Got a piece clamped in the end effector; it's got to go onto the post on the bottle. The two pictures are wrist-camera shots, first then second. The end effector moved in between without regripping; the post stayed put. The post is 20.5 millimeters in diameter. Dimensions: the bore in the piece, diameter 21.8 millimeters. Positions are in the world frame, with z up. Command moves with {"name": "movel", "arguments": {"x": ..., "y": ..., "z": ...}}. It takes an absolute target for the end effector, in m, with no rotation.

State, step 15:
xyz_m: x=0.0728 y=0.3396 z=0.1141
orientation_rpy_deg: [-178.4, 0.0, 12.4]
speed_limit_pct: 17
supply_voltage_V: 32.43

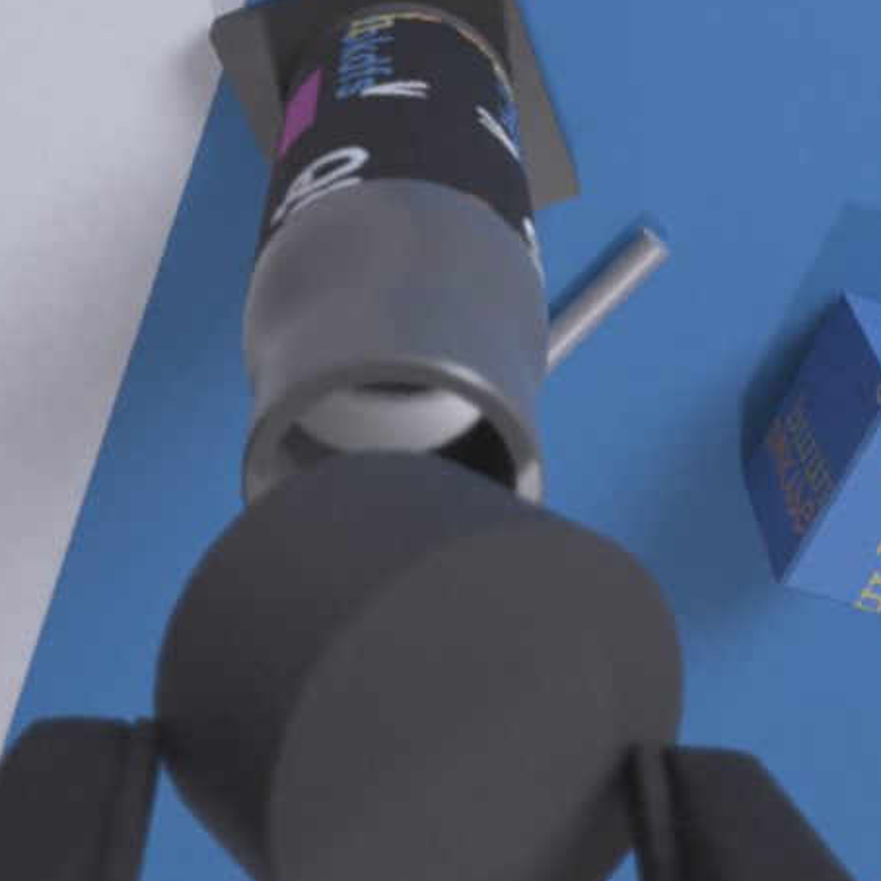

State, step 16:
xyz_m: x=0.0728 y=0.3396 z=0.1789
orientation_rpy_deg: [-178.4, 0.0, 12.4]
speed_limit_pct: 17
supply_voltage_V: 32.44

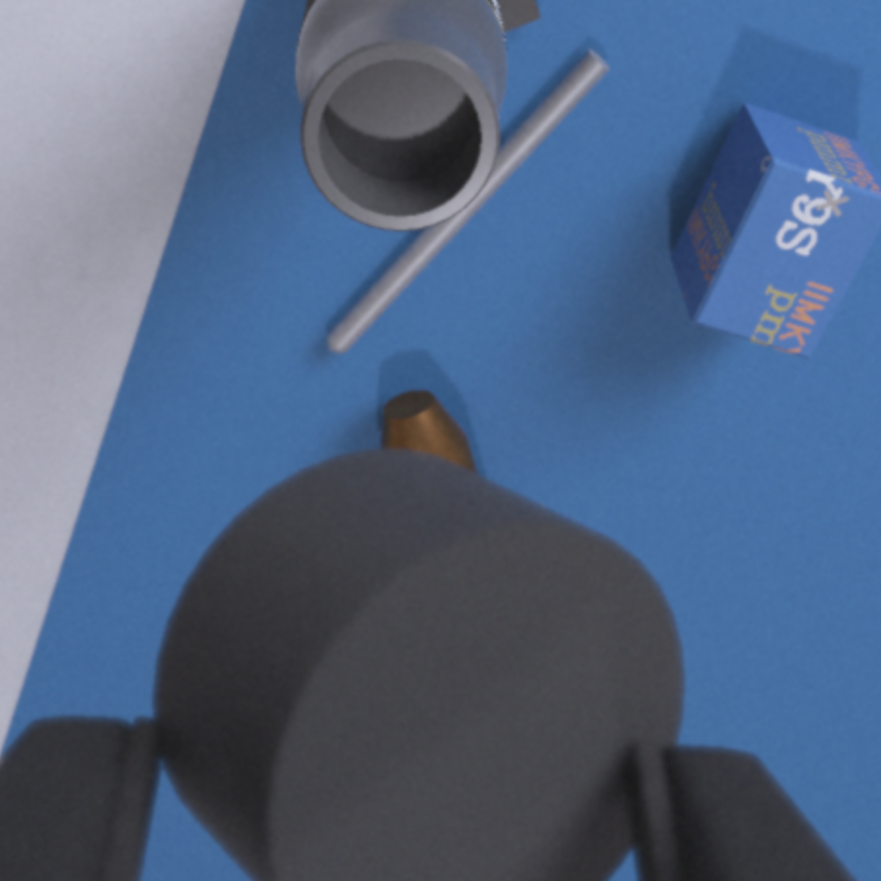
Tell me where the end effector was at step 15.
x=0.0728 y=0.3396 z=0.1141
